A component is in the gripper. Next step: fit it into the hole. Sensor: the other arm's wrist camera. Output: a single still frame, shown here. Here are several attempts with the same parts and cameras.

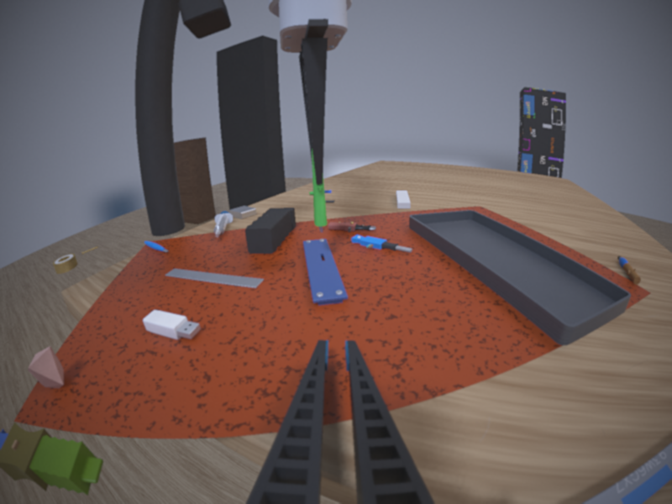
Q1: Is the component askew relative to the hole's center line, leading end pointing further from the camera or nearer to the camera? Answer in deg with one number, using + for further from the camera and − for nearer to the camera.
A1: 0
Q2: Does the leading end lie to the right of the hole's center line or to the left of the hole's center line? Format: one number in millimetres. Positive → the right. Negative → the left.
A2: 0

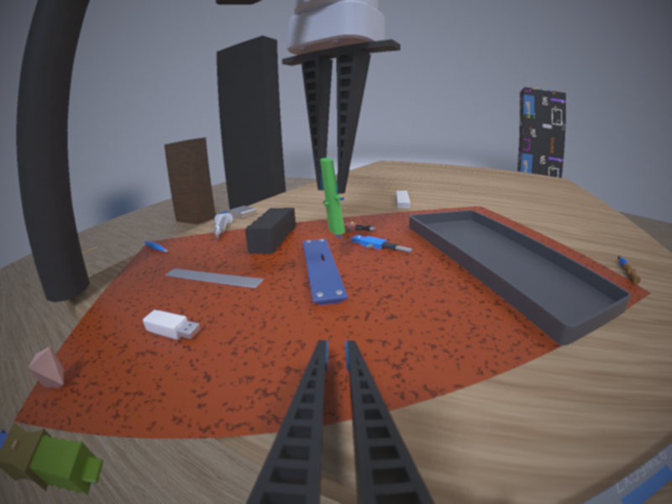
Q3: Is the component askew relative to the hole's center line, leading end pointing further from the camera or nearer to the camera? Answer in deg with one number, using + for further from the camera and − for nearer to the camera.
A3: 7
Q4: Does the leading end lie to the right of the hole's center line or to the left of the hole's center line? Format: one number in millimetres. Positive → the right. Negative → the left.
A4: 15

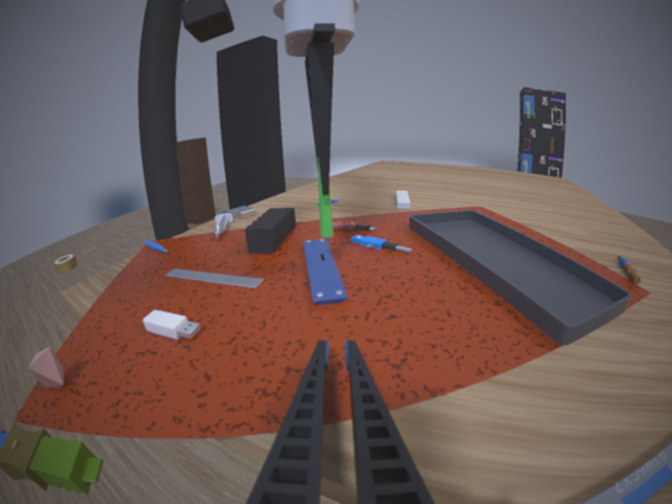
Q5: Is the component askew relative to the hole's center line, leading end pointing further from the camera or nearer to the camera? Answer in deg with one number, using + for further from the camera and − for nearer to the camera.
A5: 0
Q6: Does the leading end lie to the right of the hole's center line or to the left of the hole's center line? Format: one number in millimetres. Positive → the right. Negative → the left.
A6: 5

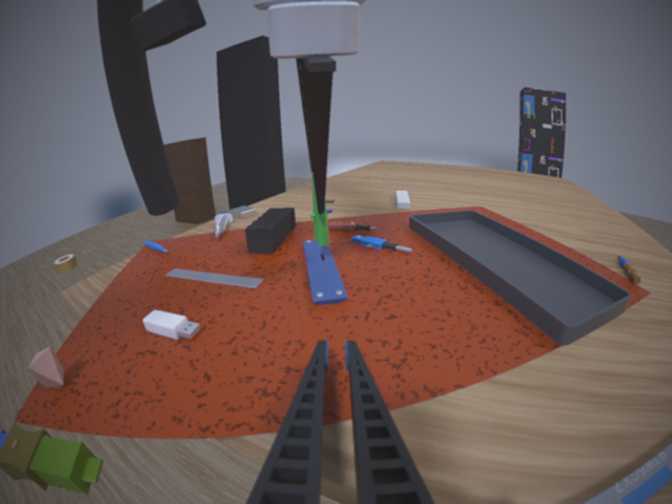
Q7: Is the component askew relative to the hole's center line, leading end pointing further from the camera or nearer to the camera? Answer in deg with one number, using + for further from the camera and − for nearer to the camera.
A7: 20

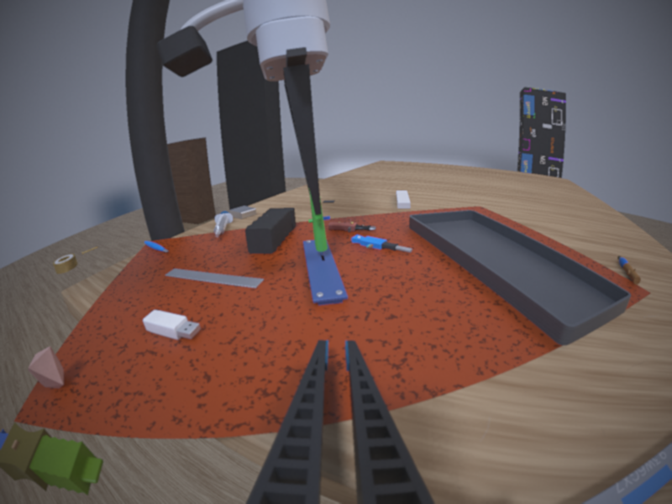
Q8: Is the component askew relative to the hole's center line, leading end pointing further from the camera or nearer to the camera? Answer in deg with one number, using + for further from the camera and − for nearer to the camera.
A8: 13
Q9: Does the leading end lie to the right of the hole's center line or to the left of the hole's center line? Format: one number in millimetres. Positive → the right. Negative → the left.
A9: -1

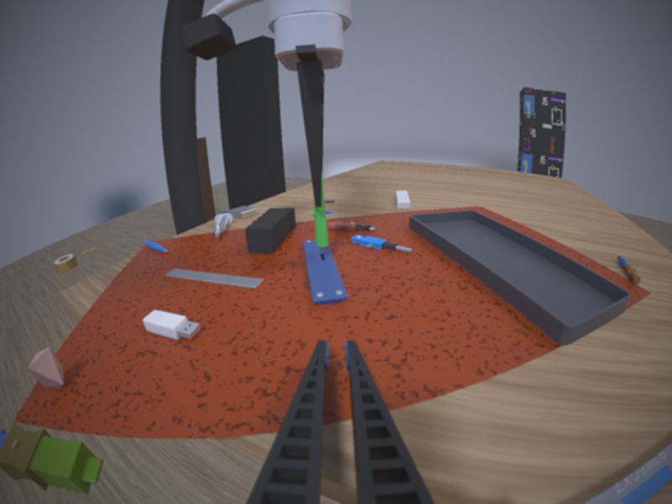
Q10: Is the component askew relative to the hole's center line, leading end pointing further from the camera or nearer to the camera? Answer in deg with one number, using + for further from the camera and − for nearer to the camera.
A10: 0
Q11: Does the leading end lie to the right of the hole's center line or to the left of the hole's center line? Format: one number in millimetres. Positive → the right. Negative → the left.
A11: 0

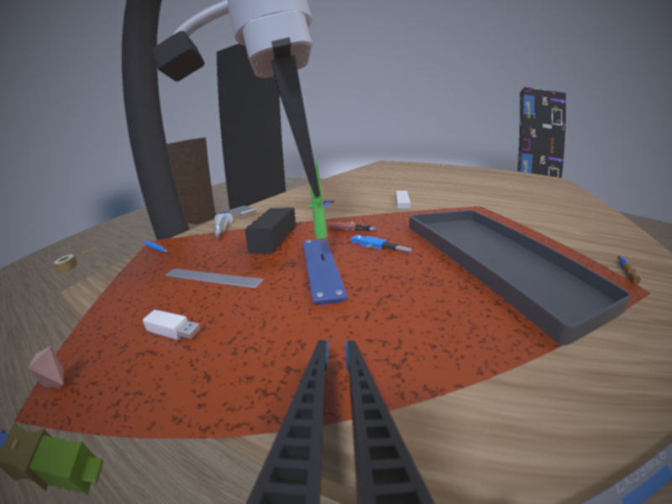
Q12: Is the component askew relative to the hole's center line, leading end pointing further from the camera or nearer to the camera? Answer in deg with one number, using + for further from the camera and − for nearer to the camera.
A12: -1
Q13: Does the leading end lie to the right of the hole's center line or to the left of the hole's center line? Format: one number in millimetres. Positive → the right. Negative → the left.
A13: 0
